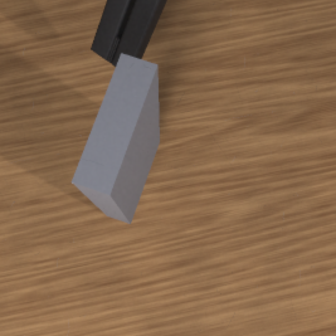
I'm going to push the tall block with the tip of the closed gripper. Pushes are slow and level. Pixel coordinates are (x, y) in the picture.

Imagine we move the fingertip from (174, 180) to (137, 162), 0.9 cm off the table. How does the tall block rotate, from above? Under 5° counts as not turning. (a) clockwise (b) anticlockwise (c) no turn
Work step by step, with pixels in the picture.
In the picture, it goes mostly left.
The center of mass is at (127, 156). Projected to the push's height, it's at (133, 175).
The push's line passes above the center of mass.
Pushing left, above the center of mass, turns it counterclockwise.
Answer: b
